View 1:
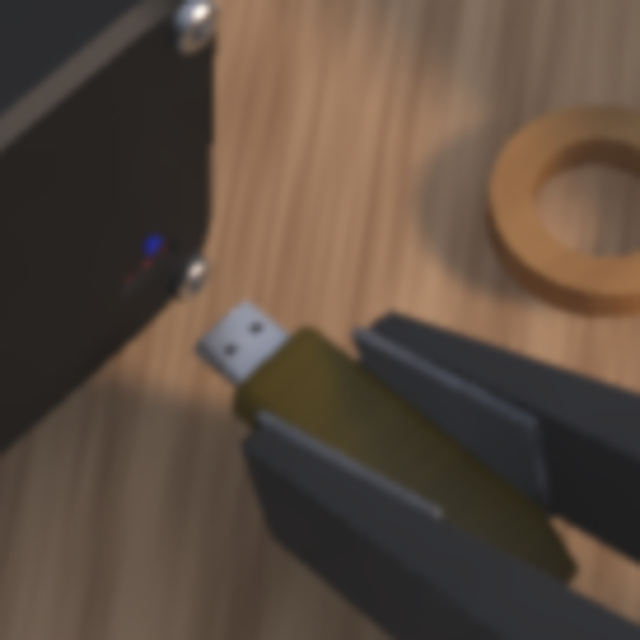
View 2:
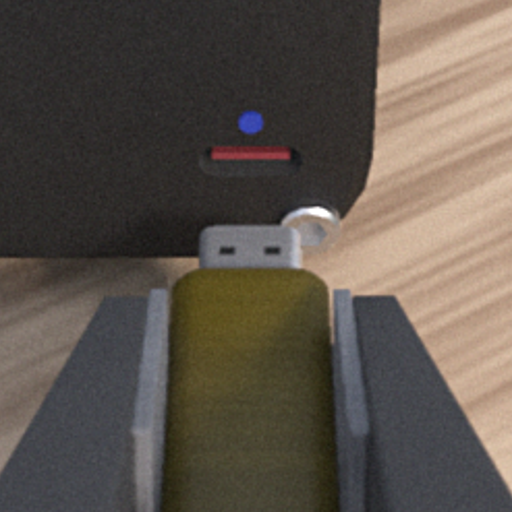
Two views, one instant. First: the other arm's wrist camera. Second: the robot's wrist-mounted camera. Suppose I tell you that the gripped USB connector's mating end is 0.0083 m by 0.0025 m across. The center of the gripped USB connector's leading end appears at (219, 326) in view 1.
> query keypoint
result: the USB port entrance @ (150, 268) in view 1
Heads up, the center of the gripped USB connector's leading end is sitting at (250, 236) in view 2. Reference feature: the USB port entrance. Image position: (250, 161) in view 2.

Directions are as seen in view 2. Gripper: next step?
It's lined up and straight, so slide it straight in.

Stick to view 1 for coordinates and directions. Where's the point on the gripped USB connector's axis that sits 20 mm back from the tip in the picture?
(364, 444)

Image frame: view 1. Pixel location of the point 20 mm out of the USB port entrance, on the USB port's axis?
(293, 384)

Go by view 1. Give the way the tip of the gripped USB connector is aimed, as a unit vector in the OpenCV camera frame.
[-0.72, -0.62, 0.30]

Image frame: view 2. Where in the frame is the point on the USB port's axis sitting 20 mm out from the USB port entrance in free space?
(250, 317)

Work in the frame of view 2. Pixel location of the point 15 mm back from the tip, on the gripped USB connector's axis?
(250, 362)

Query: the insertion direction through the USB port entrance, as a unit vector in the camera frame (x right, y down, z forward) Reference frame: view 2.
[0.00, -0.59, 0.81]

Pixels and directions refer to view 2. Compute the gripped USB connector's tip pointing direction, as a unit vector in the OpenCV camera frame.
[0.00, -0.59, 0.81]

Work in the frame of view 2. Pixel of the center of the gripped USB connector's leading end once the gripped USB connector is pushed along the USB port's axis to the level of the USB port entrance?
(250, 163)

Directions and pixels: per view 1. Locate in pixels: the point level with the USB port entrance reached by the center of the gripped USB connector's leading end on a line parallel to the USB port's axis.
(150, 270)

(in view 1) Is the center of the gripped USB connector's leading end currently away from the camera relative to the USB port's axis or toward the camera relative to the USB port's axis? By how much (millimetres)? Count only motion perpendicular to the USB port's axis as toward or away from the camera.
0 mm
